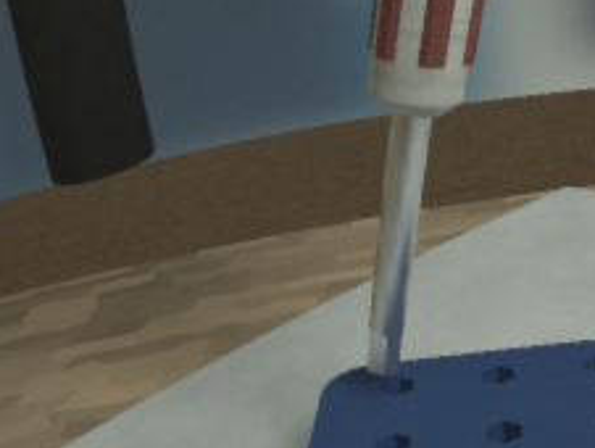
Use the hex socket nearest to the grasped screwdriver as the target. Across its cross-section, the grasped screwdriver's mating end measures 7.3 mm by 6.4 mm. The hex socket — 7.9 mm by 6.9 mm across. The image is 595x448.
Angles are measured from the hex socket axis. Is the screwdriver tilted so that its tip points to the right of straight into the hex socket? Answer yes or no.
no
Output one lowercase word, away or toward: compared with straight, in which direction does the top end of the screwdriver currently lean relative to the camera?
toward
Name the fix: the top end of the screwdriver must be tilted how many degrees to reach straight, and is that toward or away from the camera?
7 degrees away from the camera
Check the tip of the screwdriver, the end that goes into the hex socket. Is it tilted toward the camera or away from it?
Away from it
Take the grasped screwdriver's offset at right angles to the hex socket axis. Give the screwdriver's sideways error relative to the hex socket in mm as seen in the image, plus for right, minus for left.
-2 mm
